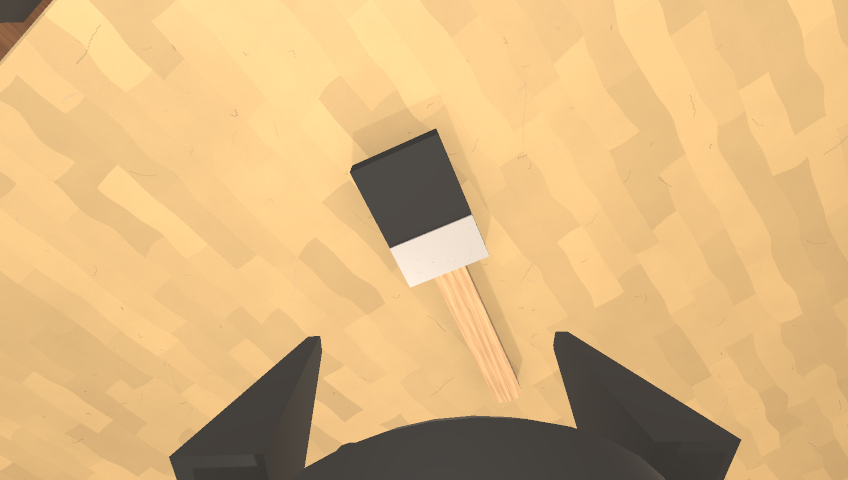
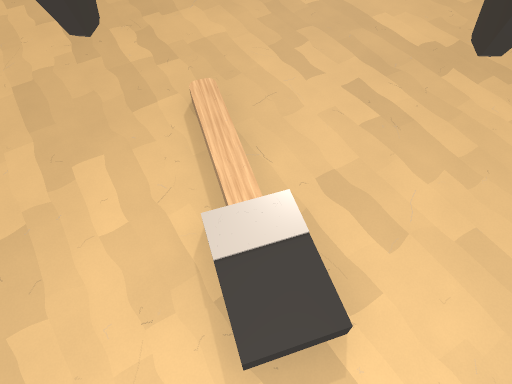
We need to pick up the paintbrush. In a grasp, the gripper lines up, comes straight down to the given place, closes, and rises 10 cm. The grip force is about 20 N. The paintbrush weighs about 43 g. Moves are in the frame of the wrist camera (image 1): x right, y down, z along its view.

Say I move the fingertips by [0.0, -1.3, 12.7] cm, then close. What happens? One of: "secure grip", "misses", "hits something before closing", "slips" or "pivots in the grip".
secure grip

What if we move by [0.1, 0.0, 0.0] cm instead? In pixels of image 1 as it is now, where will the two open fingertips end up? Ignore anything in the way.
[325, 342] and [557, 337]

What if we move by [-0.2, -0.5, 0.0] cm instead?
[313, 323] and [547, 319]

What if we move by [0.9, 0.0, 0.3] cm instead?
[356, 340] and [583, 336]

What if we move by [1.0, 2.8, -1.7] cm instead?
[345, 478] and [614, 469]

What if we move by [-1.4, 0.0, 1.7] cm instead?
[289, 330] and [495, 326]

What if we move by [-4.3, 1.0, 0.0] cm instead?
[162, 381] and [399, 376]

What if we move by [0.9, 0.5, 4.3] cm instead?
[371, 329] and [543, 326]

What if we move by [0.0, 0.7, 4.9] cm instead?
[350, 333] and [517, 329]
